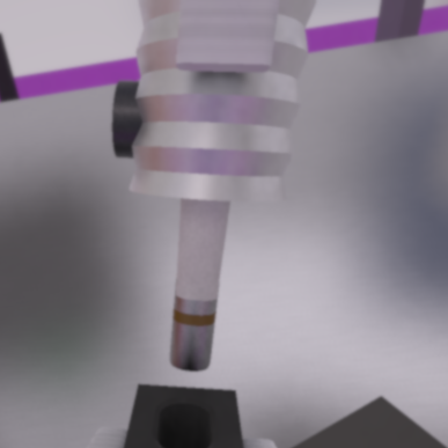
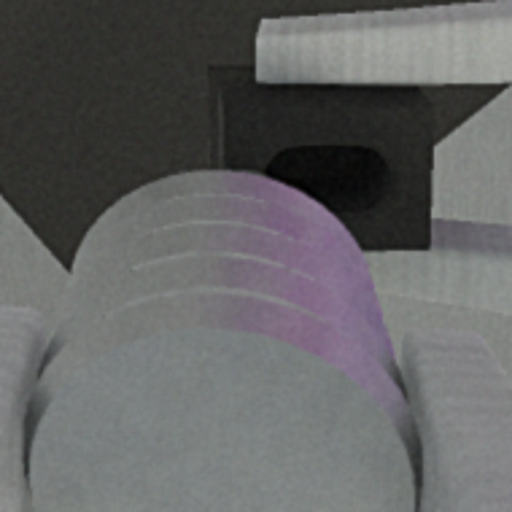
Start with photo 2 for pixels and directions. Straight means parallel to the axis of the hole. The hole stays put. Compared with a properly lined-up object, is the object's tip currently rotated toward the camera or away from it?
The tip is rotated 3° away from the camera.
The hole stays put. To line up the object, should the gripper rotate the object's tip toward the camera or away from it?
Rotate the tip 3° toward the camera.
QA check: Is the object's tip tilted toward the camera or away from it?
The tip is tilted 3° away from the camera.
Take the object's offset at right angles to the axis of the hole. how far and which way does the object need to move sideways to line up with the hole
17.0 mm right
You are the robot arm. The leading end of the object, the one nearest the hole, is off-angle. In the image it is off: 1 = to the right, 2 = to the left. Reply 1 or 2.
1
